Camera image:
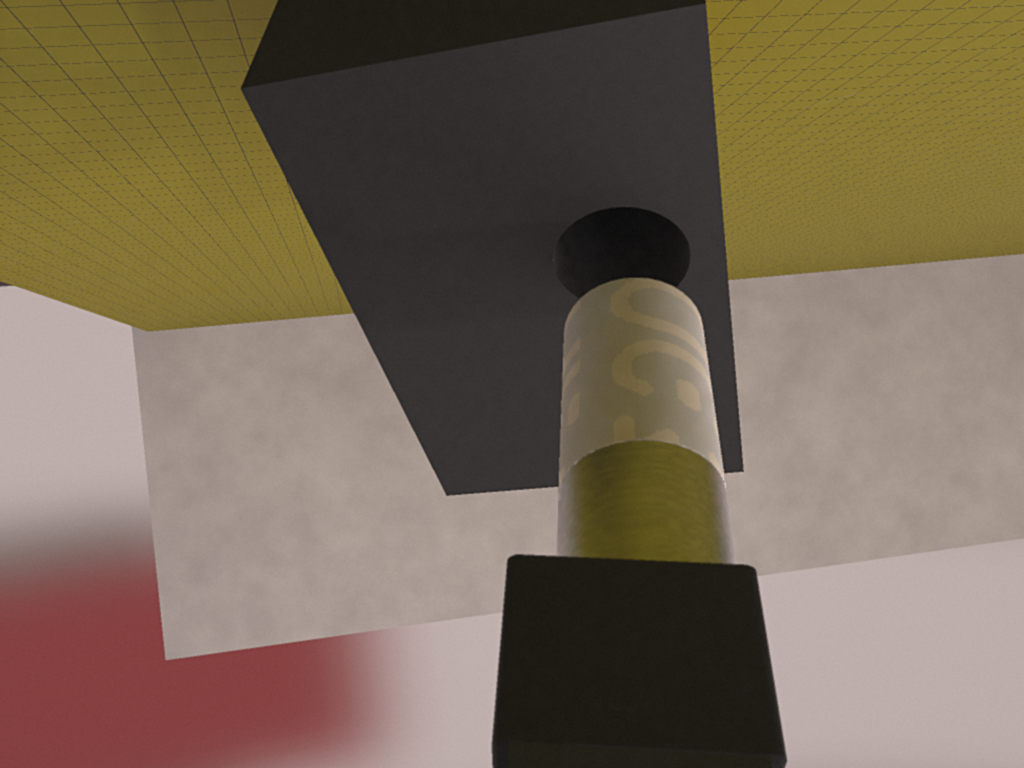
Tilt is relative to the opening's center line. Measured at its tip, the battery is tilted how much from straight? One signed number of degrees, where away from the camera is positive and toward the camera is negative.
+9°

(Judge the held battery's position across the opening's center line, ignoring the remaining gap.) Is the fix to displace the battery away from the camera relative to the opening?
Yes

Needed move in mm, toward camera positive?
-1 mm

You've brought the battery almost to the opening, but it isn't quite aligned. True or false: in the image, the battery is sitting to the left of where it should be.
False

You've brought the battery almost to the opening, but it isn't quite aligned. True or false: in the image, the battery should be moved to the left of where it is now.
True
